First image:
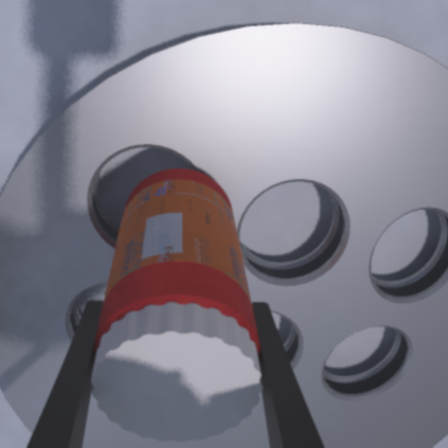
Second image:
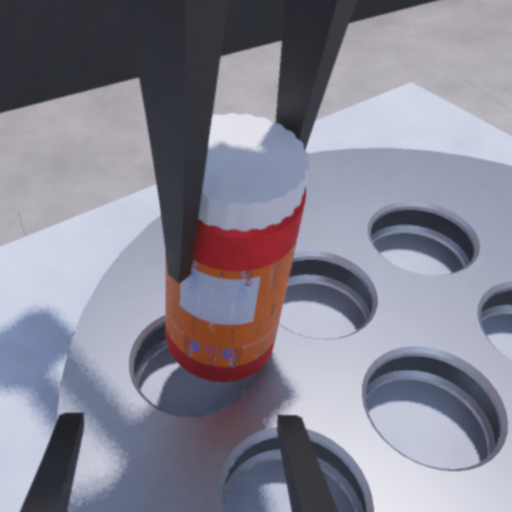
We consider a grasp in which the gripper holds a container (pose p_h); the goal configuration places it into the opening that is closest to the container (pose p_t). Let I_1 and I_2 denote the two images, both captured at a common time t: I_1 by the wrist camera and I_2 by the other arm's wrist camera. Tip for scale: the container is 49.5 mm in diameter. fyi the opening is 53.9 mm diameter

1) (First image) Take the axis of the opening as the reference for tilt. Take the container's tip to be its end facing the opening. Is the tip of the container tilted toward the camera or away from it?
toward
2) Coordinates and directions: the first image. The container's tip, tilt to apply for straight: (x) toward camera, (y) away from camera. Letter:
y
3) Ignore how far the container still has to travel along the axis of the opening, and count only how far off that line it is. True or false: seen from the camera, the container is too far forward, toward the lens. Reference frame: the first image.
False
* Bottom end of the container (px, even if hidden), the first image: [178, 216]
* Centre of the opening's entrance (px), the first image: [147, 204]
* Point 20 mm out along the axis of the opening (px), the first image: [145, 220]
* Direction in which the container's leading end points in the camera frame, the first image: [0.00, -0.31, 0.95]
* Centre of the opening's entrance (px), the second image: [192, 359]
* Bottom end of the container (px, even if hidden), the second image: [219, 334]
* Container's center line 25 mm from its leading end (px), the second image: [223, 301]
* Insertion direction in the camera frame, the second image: [0.04, 0.77, 0.63]
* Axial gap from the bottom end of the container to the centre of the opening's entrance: 7.1 mm
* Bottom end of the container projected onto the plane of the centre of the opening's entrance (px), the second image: [219, 344]
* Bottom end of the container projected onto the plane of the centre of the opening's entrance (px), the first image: [178, 211]
